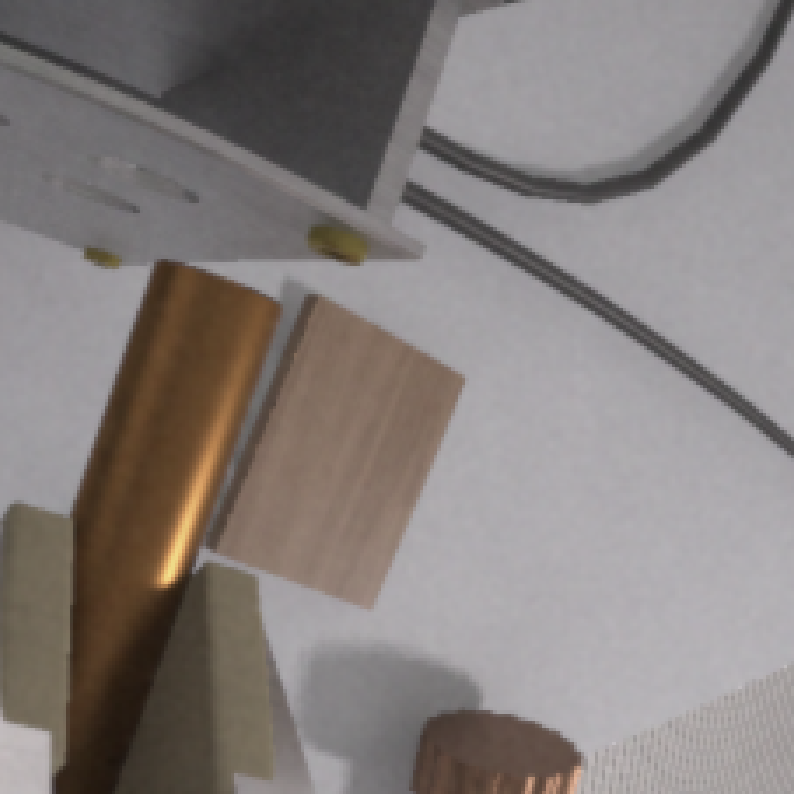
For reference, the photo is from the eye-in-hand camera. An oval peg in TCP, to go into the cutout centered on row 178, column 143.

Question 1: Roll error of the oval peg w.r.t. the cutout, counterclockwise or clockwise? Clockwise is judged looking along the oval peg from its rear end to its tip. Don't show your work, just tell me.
counterclockwise
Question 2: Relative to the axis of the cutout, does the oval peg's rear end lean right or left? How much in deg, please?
0°
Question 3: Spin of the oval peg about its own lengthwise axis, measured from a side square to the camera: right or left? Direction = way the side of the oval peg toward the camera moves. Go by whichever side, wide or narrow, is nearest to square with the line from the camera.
right
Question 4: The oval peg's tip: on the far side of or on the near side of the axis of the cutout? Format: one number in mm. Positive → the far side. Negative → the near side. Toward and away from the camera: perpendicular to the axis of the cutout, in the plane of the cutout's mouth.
-12.9
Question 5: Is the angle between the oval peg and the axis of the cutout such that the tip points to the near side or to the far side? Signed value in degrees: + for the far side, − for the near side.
-1
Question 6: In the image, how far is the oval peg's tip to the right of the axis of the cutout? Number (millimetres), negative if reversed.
+9.5
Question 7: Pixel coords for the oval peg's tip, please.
(221,282)
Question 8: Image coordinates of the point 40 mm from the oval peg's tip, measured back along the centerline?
(68,731)
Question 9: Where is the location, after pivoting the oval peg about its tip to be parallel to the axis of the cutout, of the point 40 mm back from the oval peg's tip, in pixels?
(64,732)
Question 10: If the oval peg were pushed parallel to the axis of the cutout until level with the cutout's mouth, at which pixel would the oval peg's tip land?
(257,181)
